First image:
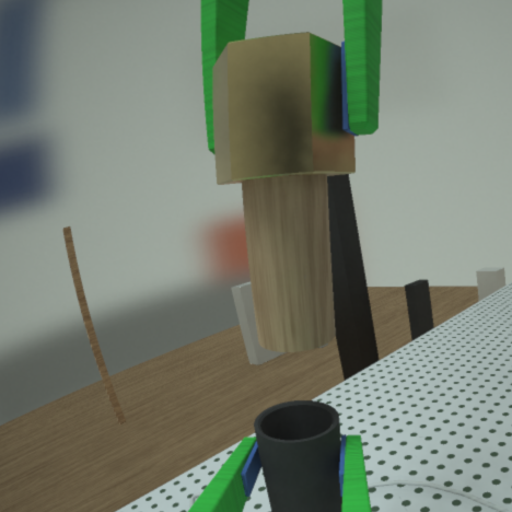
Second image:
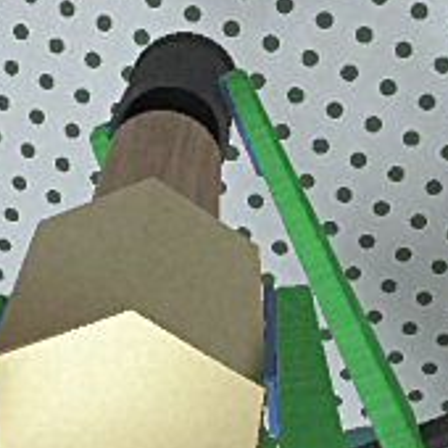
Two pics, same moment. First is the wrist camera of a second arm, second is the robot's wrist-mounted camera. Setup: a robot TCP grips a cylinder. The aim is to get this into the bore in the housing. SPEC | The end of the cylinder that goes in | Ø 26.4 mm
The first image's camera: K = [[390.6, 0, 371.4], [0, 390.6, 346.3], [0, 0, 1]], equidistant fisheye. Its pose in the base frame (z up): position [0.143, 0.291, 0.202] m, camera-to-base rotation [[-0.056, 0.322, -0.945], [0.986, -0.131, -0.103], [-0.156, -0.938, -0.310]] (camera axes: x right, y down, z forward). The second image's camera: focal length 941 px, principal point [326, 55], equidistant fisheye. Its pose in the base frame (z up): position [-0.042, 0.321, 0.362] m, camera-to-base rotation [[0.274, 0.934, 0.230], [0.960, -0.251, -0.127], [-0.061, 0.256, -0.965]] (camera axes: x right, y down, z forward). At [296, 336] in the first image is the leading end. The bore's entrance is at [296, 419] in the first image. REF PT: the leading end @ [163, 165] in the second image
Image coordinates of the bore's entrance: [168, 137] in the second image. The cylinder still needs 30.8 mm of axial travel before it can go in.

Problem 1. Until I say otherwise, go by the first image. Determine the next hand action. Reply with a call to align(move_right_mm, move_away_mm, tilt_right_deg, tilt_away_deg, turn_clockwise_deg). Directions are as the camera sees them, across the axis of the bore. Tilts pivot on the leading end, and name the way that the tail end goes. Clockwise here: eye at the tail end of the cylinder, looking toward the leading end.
align(-3.3, -1.8, 1, 5, 0)
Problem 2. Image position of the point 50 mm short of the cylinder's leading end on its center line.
[284, 185]
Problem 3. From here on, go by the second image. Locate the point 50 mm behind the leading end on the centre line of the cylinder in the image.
[145, 280]
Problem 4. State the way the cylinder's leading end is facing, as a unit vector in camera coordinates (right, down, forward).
[-0.09, -0.30, 0.95]
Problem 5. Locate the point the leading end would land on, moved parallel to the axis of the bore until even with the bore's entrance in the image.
[175, 125]
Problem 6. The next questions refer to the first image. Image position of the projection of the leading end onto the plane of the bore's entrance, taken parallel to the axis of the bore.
[304, 416]
